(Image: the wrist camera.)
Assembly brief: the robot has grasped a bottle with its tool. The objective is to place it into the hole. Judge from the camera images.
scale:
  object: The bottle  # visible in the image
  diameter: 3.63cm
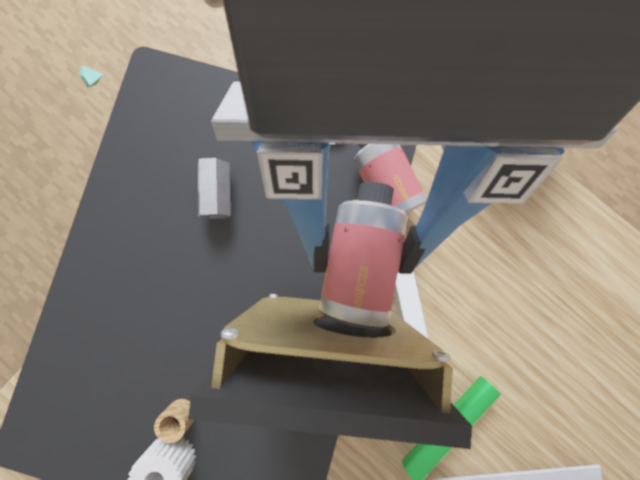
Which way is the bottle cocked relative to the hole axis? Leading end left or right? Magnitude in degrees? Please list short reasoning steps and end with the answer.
Leading end at (352, 318)
50 mm back along its center line: (370, 224)
If it were straight, that would be at (361, 223)
The difference has a component of 8.6 px right
At about 1.91 px/mm, that's 8.6 / 1.91 = 4.5 mm
Its tail end leans asin(4.5 / 50) = 5° that way, so its leading end points left
Answer: left, 5 degrees
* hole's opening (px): (352, 323)
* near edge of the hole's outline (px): (350, 334)
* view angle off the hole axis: 76 degrees
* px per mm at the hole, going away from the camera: 0.5
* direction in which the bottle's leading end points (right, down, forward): [-0.19, 0.98, -0.05]
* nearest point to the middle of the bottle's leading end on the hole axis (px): (352, 319)
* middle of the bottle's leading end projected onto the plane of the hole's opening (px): (352, 321)
